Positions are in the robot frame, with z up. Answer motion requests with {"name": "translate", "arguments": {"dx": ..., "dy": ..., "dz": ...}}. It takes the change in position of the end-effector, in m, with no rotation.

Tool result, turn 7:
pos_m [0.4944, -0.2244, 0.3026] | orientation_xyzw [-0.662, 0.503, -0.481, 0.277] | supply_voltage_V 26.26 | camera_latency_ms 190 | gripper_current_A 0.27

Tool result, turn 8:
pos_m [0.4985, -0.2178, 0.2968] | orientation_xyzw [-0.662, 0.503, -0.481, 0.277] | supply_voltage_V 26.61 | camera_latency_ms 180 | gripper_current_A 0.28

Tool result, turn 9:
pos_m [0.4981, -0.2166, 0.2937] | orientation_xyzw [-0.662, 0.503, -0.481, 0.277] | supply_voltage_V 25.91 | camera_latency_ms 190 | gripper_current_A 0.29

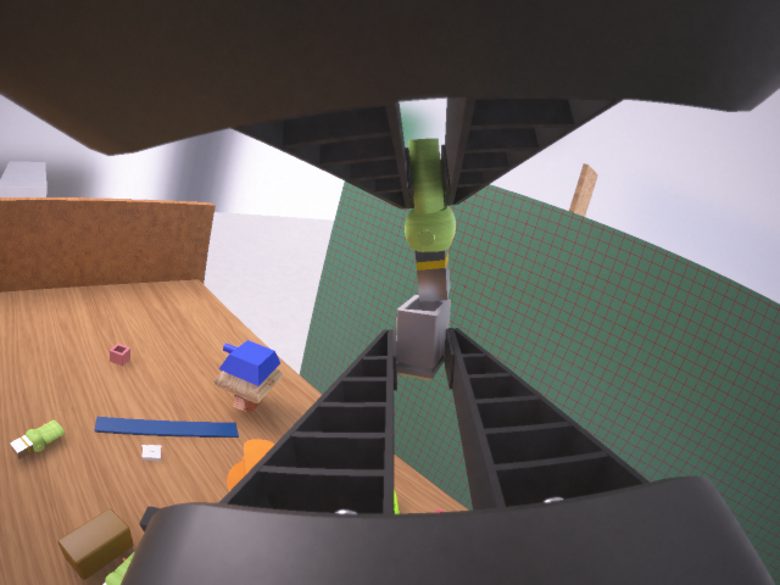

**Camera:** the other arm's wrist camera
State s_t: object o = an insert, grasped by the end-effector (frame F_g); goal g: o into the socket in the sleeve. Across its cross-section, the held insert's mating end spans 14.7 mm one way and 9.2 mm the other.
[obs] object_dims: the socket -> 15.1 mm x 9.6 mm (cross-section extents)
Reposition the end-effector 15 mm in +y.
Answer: {"name": "translate", "arguments": {"dx": 0.0000, "dy": 0.0150, "dz": 0.0000}}

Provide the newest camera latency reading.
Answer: 190 ms

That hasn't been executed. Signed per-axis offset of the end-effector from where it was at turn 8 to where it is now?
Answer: [-0.0004, 0.0012, -0.0031]
